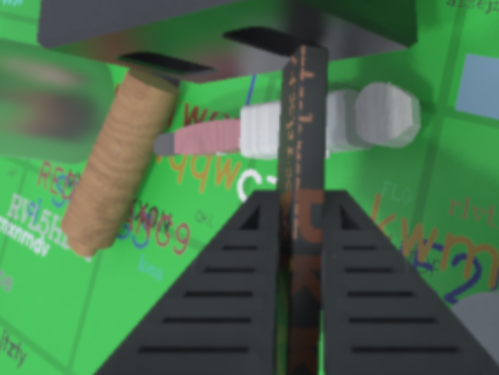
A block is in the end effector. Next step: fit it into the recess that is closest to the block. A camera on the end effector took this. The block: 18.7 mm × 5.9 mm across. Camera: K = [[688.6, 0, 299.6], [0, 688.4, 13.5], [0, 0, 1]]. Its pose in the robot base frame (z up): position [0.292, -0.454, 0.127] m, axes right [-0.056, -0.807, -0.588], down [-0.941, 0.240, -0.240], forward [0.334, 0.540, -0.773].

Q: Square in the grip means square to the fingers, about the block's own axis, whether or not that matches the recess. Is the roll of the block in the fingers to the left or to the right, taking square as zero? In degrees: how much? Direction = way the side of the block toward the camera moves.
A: Right, 13°
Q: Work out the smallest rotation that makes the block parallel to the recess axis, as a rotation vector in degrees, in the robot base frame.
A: [0, -4, 1]
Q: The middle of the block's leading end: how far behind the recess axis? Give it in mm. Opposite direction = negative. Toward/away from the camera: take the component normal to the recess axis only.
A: 8.5
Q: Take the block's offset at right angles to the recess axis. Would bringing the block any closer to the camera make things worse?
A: No
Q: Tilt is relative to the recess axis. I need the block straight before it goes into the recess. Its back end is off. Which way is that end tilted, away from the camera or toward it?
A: Toward the camera.
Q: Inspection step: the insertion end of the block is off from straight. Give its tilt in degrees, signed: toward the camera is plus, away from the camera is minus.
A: -3°
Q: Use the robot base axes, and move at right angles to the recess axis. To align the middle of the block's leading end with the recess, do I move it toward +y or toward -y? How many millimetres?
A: -y, 0.5 mm
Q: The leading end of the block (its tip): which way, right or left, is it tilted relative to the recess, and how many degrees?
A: Right, 3°
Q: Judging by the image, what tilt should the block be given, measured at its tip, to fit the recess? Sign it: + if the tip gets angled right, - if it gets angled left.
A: -3°
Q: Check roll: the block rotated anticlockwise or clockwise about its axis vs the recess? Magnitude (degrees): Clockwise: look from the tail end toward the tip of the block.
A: Clockwise, 49°
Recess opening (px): [276, 43]
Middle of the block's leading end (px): [304, 58]
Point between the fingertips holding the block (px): [300, 203]
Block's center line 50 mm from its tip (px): [293, 320]
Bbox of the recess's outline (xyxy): [225, 27, 323, 56]
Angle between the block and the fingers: 36°
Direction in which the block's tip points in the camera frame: [0.04, -0.94, 0.35]
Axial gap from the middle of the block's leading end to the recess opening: 1.1 mm
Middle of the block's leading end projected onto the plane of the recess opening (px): [304, 53]
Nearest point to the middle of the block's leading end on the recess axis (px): [276, 48]
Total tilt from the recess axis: 4°
